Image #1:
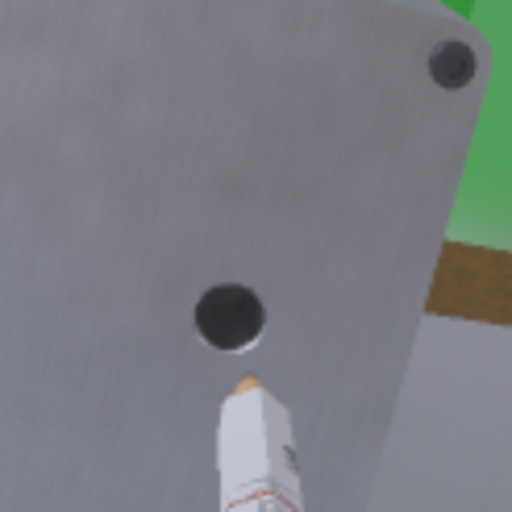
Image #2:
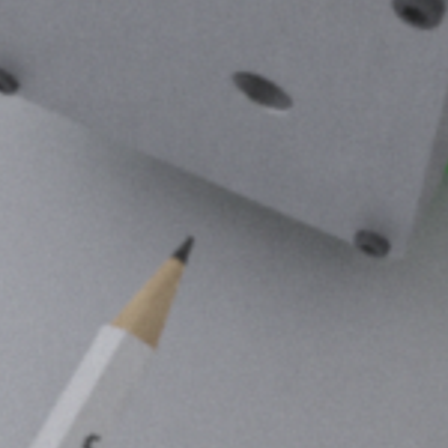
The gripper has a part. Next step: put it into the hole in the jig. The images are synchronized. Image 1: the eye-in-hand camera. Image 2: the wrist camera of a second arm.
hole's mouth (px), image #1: (230, 318)
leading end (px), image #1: (248, 376)
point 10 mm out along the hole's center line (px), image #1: (235, 340)
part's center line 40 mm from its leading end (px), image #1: (259, 495)
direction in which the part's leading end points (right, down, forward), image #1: [-0.03, -0.40, 0.92]
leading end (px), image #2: (191, 237)
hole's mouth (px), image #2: (261, 93)
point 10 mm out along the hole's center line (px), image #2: (230, 151)
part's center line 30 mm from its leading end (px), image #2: (82, 423)
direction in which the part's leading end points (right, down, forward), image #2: [0.47, -0.85, 0.26]
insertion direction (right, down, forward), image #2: [0.42, -0.87, 0.26]
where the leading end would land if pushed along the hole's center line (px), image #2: (266, 95)
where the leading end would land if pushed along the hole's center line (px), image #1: (235, 320)
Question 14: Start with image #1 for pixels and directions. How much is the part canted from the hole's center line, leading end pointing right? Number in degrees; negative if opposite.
2
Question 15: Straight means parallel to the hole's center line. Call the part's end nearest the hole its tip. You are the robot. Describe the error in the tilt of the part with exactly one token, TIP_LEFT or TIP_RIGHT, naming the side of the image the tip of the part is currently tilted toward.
TIP_RIGHT
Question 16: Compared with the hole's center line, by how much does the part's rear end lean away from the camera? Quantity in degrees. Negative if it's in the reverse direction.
-1
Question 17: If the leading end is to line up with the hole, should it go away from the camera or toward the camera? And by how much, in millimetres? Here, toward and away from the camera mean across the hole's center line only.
0 mm
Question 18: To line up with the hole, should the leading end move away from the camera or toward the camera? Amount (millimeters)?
0 mm
